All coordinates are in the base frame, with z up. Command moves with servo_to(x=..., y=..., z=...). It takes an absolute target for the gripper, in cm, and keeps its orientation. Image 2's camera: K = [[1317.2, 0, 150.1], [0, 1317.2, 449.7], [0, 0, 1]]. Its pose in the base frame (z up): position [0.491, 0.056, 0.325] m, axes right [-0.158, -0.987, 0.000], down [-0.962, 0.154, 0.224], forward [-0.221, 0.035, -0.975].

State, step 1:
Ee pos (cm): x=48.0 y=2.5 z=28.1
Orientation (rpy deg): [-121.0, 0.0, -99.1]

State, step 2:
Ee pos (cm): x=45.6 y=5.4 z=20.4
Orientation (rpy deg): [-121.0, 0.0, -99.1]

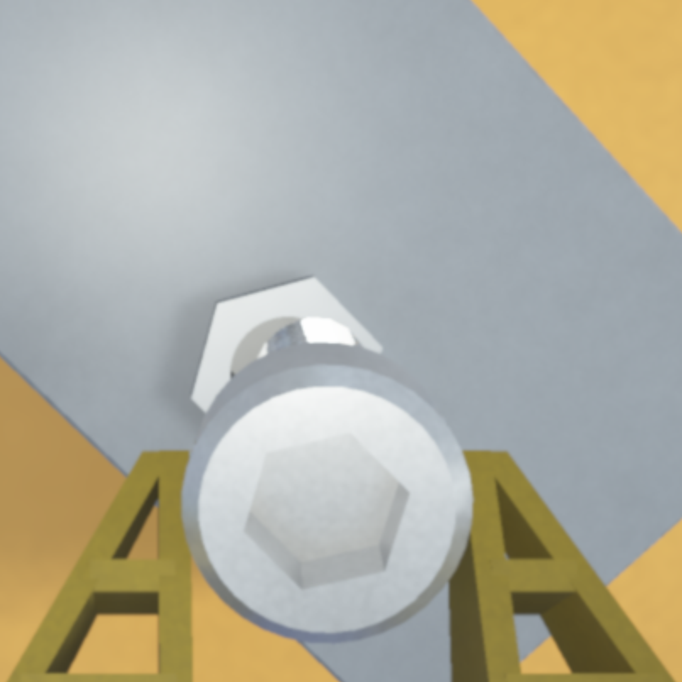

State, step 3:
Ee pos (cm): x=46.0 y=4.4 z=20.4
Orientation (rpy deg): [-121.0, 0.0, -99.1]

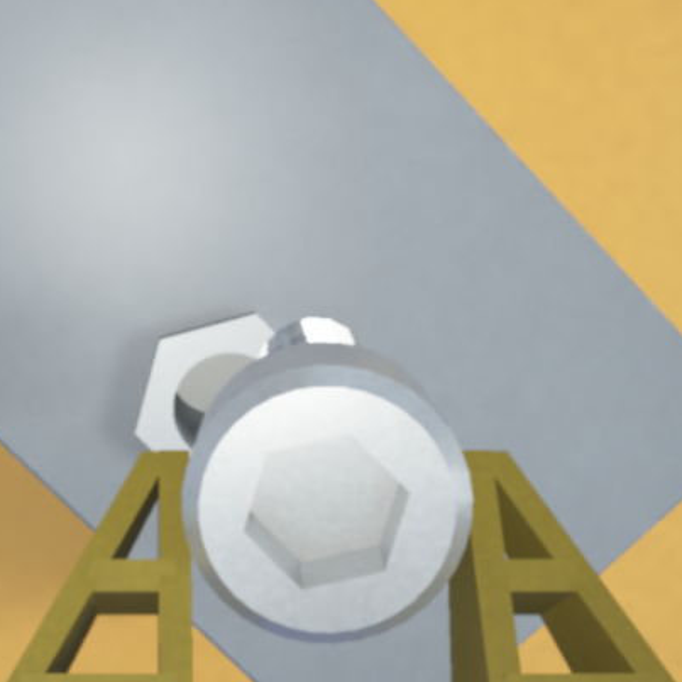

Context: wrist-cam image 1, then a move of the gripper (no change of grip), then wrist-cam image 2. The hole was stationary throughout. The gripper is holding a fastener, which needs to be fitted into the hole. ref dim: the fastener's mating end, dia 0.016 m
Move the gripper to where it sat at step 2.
servo_to(x=45.6, y=5.4, z=20.4)
